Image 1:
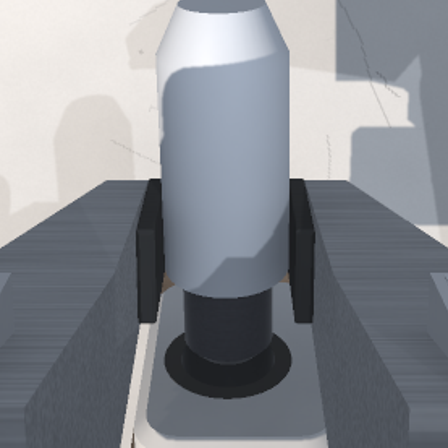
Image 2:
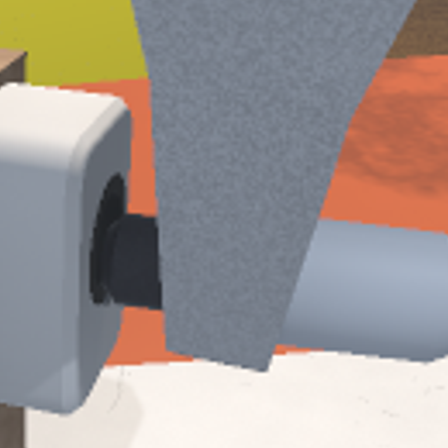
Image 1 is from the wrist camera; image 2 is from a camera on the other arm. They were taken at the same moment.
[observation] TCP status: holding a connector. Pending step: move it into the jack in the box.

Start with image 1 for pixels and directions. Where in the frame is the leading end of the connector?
[228, 345]
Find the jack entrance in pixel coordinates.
[228, 357]
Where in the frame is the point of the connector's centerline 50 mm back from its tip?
[222, 26]
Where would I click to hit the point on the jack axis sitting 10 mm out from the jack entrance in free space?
[227, 298]
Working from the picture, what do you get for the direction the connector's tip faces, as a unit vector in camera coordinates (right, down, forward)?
[0.02, 0.95, 0.30]
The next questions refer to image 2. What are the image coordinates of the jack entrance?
[108, 239]
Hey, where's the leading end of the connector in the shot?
[109, 256]
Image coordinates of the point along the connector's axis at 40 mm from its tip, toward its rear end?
[390, 292]
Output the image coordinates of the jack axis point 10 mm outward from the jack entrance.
[177, 250]
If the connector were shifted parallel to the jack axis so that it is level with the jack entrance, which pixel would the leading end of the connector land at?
[107, 256]
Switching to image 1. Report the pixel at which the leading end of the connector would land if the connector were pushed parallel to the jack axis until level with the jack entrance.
[228, 347]
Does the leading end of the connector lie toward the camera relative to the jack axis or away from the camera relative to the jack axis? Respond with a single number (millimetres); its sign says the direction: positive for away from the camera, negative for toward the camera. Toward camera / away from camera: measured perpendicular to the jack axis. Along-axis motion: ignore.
+2.7
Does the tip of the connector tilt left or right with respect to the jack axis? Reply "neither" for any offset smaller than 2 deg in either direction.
neither
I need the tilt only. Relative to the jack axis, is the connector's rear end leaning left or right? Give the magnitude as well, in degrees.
left, 1.0 deg
